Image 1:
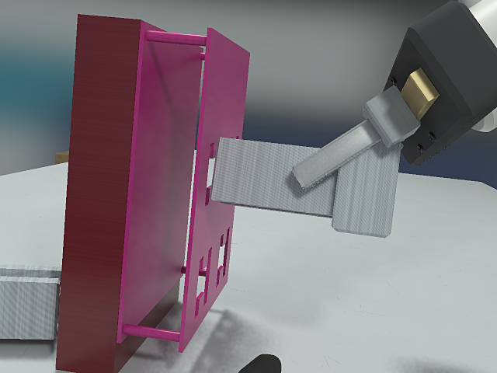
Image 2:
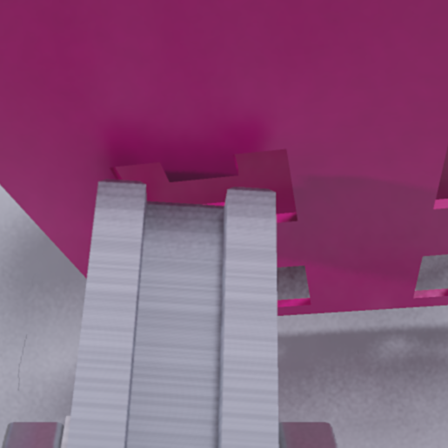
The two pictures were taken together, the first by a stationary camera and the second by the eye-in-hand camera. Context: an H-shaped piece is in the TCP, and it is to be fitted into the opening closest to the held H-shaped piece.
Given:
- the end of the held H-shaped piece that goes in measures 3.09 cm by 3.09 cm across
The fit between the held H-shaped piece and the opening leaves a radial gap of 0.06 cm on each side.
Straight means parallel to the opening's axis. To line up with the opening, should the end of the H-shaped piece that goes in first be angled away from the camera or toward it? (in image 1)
toward

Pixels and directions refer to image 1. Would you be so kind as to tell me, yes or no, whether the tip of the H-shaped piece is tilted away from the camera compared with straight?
Yes

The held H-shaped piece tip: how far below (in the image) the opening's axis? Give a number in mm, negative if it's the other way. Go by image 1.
-1

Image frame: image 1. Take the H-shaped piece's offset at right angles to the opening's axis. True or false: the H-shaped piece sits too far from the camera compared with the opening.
False

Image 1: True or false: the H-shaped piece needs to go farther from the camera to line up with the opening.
True

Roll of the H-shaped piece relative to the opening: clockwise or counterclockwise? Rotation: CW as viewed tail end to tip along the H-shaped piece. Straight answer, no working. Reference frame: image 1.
Clockwise

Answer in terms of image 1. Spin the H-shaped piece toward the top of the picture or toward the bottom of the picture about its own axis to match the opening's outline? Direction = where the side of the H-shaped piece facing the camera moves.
Down
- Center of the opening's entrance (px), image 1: (213, 172)
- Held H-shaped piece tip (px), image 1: (220, 171)
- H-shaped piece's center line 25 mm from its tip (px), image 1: (268, 177)
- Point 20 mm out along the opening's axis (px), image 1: (251, 176)
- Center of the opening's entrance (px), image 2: (210, 196)
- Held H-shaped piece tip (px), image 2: (184, 215)
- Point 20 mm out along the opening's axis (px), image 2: (214, 295)
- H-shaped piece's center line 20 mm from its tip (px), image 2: (178, 318)
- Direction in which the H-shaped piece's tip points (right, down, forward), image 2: [0.07, -0.87, 0.49]
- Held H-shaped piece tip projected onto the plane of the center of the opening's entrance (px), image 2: (184, 196)
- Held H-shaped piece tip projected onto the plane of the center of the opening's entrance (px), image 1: (212, 171)
